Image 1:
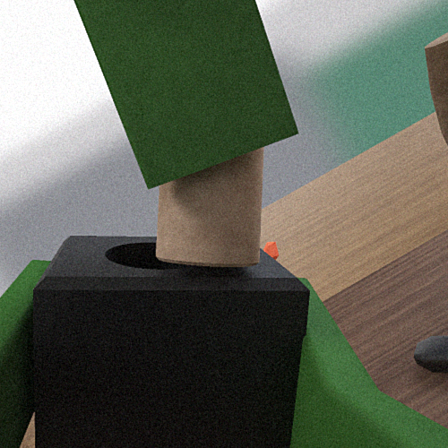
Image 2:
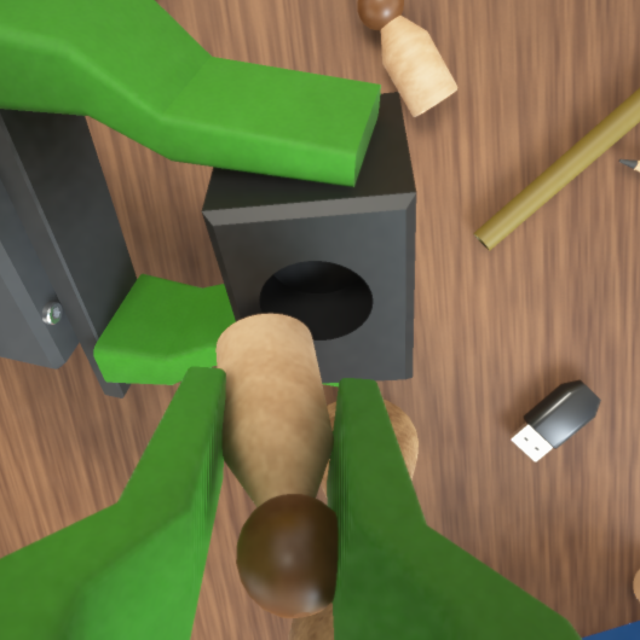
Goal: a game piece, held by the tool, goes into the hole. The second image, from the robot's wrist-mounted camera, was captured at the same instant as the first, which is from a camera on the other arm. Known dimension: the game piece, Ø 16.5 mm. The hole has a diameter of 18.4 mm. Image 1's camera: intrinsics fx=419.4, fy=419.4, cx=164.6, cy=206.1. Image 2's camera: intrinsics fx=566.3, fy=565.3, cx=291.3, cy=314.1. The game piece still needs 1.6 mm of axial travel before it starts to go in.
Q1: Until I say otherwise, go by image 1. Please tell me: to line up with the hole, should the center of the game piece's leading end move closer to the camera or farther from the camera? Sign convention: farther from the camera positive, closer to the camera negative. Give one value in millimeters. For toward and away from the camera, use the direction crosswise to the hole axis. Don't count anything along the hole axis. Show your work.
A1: Image 1: leading end at (206, 261), hole at (155, 254)
Image 2: leading end at (264, 344), hole at (315, 303)
Let g be the gap along the axis, d the offset away from image 1's camera, and s the offset to the right in image 1
s ≈ 8.8 mm
In image 1 it looks -0.9 mm out along the axis: 0.96 g + 0.26 d - 0.02 s = -0.9
In image 2 it looks -8.6 mm across the axis (right is positive): 1.0 d = -8.6
Solving: g = 1.6 mm, d = -8.6 mm
So: 8.6
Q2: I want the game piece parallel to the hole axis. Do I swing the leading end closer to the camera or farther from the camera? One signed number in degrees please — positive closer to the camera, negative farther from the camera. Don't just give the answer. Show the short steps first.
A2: If it were straight, the game piece would be seen about 74° from end-on
It's seen about 85° from end-on
Its tail end leans 85 - 74 = 11° farther from the camera, so its leading end points closer to the camera
So: -11
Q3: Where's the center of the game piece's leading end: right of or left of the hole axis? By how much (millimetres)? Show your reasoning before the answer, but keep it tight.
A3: Leading end at (206, 261), hole at (155, 254)
Gap along the axis ≈ 1.6 mm
Pushed straight in, it lands at (206, 270)
Its miss has a component of 51.2 px right
Scale that way ≈ 5.82 px/mm
Offset = 51.2 / 5.82 = 8.8 mm
So: 8.8 mm right
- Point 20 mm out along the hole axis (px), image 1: (159, 143)
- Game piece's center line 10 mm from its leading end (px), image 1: (209, 199)
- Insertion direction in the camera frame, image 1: [-0.04, 0.99, 0.15]
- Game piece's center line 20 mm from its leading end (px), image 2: (278, 447)
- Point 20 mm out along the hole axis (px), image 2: (313, 407)
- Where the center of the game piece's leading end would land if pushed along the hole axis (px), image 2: (265, 337)
